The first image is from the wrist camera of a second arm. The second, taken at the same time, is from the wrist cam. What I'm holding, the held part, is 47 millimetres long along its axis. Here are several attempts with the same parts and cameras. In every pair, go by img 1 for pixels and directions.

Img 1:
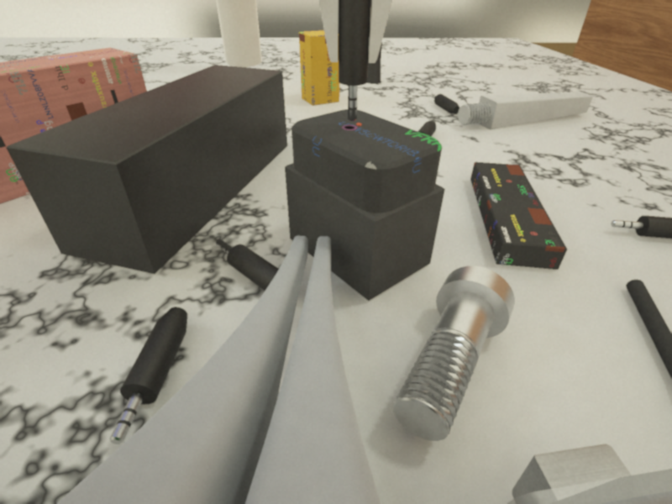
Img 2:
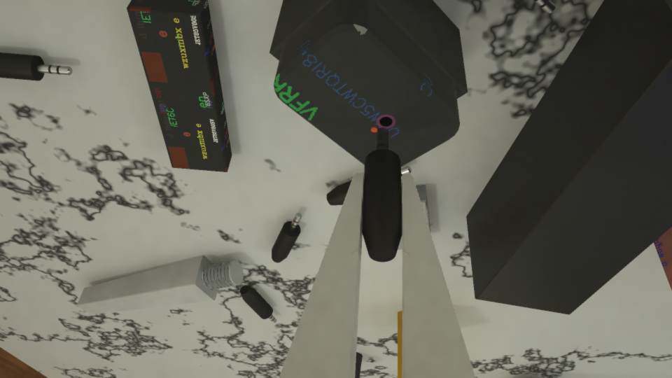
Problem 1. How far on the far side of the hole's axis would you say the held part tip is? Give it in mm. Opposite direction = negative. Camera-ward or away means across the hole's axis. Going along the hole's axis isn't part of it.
+1.5
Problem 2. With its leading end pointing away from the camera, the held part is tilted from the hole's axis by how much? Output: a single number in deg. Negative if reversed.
+2.6
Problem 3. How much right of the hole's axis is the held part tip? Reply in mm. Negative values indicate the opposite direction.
+0.9
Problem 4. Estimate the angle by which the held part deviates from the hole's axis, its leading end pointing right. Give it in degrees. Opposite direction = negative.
+0.8
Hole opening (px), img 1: (349, 127)
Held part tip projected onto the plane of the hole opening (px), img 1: (352, 126)

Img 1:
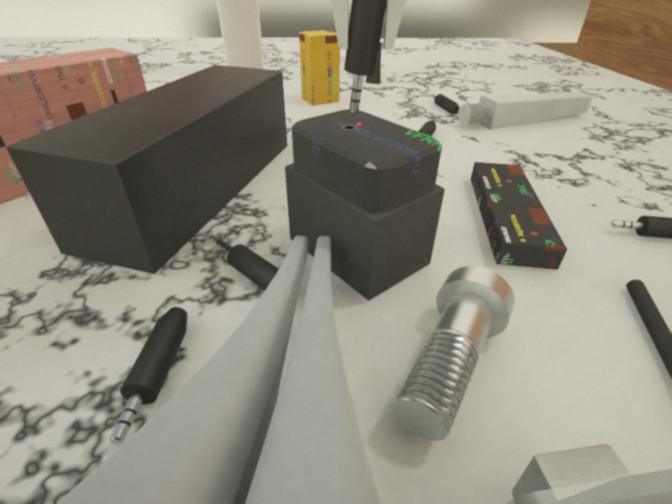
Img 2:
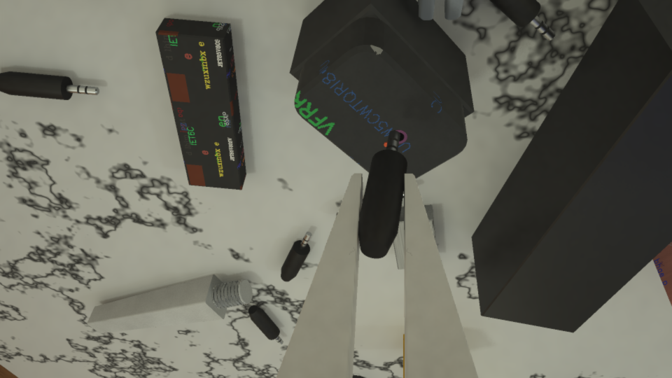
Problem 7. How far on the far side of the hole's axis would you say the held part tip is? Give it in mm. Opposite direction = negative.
-8.1
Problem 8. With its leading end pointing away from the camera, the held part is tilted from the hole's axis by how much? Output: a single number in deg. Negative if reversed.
+2.0
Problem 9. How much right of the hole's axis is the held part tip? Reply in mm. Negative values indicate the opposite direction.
+1.3
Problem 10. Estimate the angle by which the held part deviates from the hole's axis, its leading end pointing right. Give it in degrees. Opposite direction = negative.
-6.0
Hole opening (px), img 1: (349, 127)
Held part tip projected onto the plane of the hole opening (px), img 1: (352, 135)

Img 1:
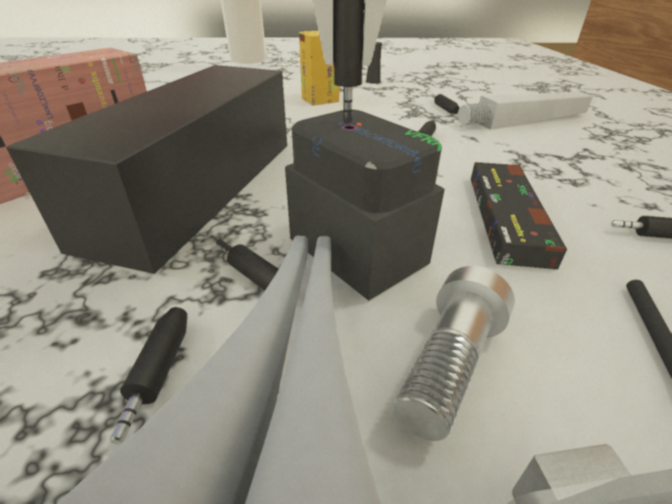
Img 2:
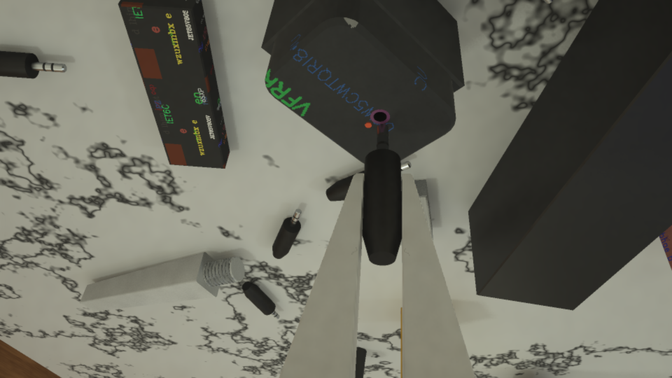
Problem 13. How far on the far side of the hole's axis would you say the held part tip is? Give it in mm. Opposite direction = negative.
+3.2
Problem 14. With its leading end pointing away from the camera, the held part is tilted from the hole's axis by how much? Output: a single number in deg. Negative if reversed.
-1.3
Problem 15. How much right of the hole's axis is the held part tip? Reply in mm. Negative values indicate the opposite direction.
-0.8
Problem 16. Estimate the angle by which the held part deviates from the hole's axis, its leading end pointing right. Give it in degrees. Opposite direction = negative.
+1.1
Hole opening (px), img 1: (349, 127)
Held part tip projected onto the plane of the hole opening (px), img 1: (347, 124)

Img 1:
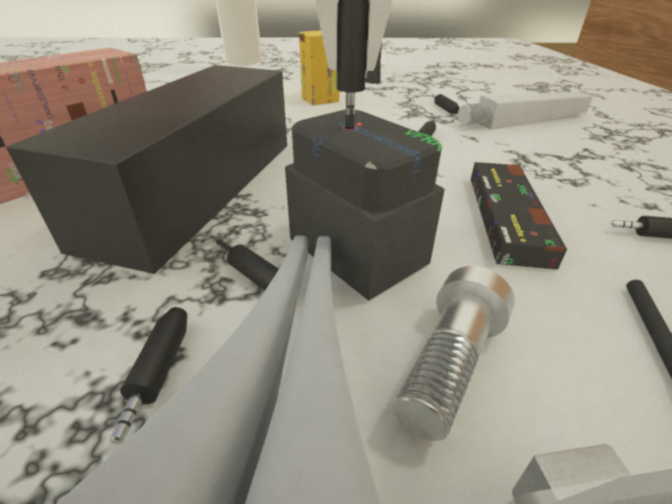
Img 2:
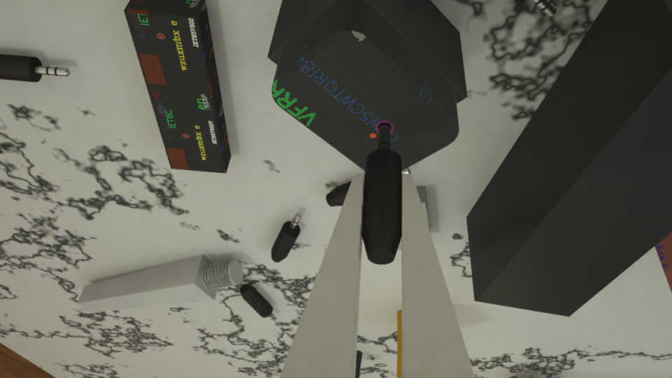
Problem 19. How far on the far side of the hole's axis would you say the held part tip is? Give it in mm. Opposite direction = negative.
0.0
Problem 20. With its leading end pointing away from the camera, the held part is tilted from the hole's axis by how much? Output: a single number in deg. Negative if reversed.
0.0
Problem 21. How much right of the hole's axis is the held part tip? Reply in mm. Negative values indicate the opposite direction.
0.0
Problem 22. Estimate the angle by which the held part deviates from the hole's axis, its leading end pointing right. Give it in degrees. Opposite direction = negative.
0.0
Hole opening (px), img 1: (349, 127)
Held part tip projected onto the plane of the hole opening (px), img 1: (349, 127)
